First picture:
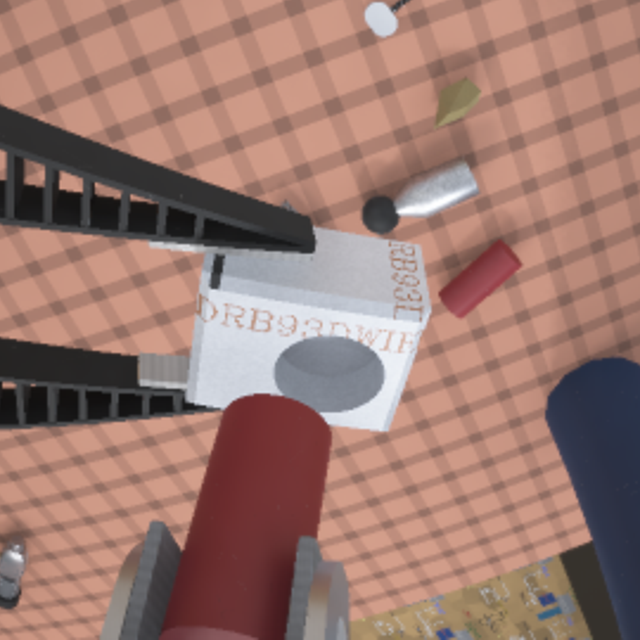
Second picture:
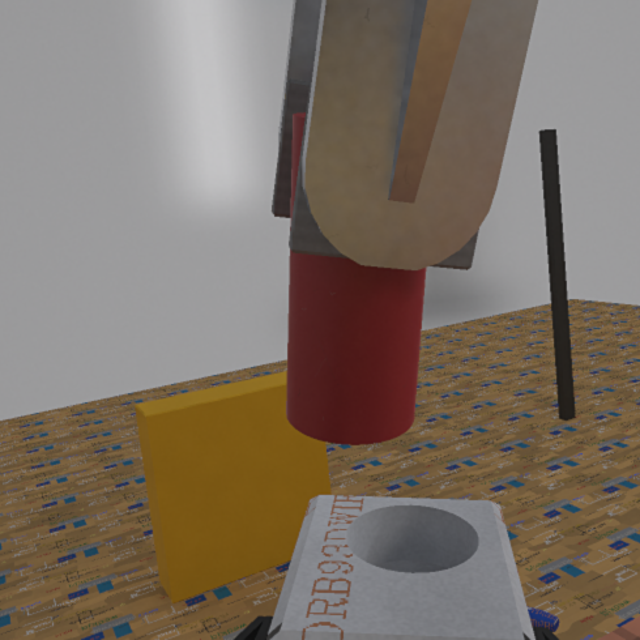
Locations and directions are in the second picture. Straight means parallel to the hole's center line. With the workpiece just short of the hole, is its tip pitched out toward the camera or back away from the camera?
Back away from the camera
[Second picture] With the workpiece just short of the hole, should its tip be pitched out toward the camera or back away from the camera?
Out toward the camera
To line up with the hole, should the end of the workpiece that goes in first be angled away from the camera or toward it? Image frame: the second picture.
toward
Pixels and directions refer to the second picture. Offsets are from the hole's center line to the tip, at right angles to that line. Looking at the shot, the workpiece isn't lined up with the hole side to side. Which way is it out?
Left
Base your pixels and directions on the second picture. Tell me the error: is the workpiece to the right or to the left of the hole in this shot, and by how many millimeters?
To the left, 9.9 millimeters
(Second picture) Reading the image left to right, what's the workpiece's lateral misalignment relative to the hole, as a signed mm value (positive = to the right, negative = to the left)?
-9.9 mm
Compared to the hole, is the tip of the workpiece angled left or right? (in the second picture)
Left.
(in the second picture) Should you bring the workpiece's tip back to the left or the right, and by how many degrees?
The right, 2°
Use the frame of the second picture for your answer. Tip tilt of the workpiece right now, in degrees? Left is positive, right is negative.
+2°
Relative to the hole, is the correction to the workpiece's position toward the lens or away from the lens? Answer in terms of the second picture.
Away from the lens
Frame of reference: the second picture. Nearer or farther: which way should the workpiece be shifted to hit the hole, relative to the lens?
Farther
